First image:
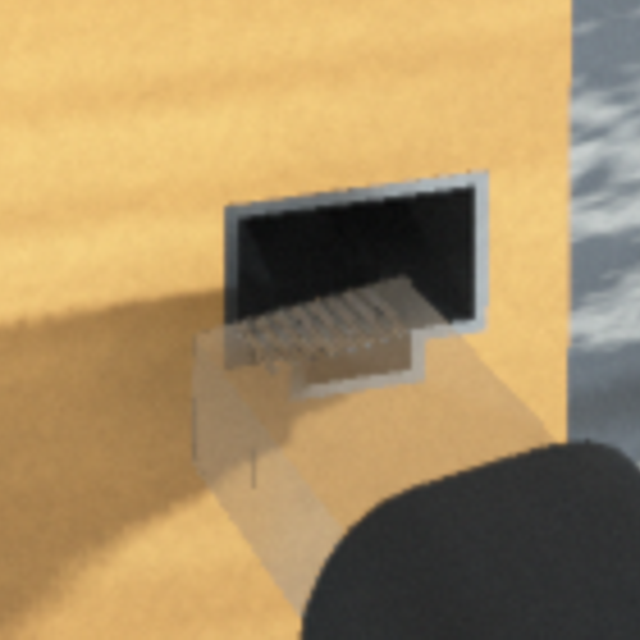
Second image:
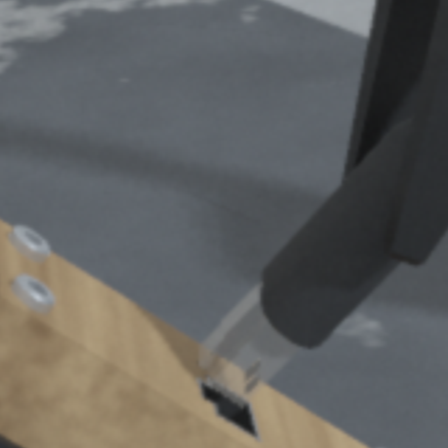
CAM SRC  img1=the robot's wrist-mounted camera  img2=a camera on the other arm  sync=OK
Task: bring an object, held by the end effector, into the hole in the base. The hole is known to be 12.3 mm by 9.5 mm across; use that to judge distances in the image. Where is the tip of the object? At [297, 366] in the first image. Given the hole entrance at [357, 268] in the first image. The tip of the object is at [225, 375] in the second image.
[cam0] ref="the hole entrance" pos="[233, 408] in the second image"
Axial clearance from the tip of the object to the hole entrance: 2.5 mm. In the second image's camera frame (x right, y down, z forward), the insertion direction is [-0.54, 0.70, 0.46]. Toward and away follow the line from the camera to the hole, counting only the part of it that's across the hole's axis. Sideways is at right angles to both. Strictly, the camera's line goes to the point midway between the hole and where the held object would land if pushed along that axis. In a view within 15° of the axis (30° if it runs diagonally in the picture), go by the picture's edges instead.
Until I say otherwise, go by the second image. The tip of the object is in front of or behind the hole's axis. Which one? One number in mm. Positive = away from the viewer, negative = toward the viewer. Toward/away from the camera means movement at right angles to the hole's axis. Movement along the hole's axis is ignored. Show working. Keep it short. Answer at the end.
The second image: leading end at [225, 375], hole at [233, 408]
The first image: leading end at [297, 366], hole at [357, 268]
Let g be the gap along the axis, d the offset away from the second image's camera, and s the offset to the right in the second image
s ≈ -4.0 mm
In the second image it looks 3.2 mm out along the axis: 0.95 g + 0.3 d = 3.2
In the first image it looks 2.2 mm out along the axis: 0.63 g - 0.56 d - 0.53 s = 2.2
Solving: g = 2.5 mm, d = 2.7 mm
Answer: 2.7
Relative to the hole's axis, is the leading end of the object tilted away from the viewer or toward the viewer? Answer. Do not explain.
away
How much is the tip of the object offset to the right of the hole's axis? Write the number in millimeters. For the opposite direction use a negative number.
-4.0
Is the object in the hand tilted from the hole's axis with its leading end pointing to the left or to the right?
left
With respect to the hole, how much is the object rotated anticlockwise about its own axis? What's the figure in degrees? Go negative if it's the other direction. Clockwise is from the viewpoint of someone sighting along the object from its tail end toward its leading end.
-1
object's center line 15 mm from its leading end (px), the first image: [475, 584]
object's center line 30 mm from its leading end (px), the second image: [356, 238]
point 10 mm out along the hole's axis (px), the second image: [273, 357]
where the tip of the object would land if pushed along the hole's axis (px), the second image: [216, 388]
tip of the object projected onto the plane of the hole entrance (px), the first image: [281, 331]
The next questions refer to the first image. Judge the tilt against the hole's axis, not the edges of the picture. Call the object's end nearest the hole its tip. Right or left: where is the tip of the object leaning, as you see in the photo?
left
